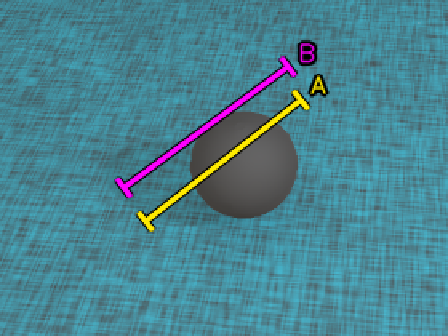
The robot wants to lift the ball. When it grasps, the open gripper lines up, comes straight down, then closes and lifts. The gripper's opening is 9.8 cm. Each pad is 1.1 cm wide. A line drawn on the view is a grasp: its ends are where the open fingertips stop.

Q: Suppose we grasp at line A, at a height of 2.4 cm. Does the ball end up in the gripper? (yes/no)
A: yes
